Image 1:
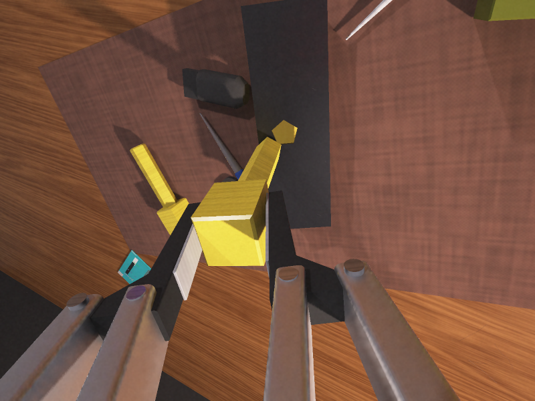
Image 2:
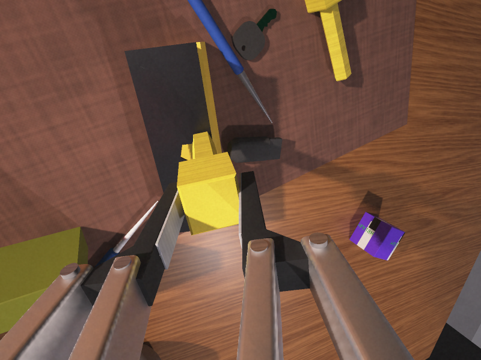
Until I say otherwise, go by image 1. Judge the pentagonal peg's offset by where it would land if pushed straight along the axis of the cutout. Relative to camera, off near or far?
Far
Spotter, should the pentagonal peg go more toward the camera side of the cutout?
Yes
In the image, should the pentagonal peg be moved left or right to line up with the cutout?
Right
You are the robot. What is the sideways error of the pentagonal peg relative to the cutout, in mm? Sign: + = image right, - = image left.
-8 mm
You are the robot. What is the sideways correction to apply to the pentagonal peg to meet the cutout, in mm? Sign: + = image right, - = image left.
+8 mm
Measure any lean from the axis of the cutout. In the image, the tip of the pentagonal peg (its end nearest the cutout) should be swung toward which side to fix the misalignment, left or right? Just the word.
left
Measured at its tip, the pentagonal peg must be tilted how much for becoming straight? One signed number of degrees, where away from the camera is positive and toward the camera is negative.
+3°
